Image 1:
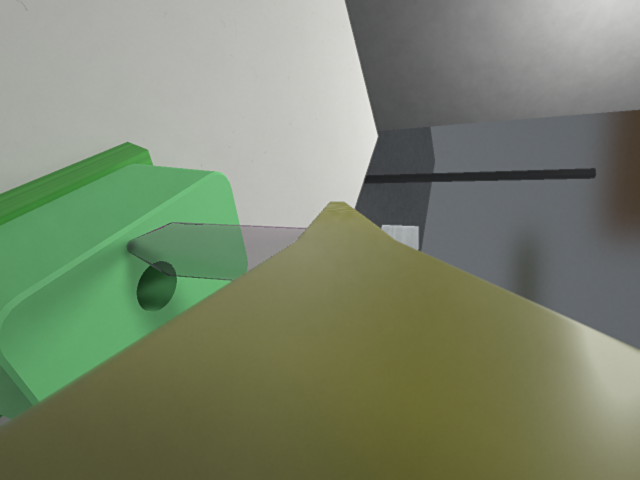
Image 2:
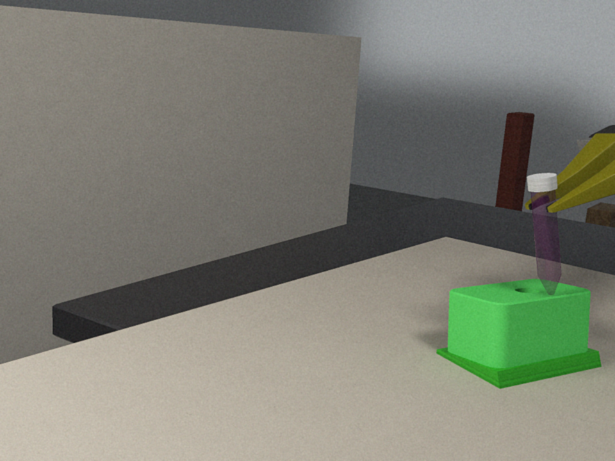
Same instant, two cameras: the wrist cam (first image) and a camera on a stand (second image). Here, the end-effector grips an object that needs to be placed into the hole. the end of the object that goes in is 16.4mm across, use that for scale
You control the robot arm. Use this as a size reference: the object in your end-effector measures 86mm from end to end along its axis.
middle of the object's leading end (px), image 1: [131, 246]
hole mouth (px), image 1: [158, 286]
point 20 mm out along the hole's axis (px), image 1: [204, 297]
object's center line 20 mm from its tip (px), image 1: [189, 249]
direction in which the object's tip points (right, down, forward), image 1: [-0.98, -0.05, 0.21]
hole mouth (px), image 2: [527, 290]
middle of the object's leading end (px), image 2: [551, 294]
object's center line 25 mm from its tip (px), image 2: [548, 260]
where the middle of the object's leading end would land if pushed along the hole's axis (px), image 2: [551, 294]
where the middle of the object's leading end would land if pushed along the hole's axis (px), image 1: [130, 246]
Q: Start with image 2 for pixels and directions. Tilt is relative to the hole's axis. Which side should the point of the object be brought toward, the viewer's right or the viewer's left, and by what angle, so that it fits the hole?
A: The viewer's left, 7°
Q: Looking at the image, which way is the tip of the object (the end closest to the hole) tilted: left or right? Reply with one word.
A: right
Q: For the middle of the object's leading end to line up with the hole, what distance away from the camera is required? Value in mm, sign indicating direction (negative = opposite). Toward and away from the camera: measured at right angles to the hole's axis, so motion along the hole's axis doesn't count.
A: +10.2
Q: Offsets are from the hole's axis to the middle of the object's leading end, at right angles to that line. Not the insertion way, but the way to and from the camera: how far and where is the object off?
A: 10.2 mm too close to the camera
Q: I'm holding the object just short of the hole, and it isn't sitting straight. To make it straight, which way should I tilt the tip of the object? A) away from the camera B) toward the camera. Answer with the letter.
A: B
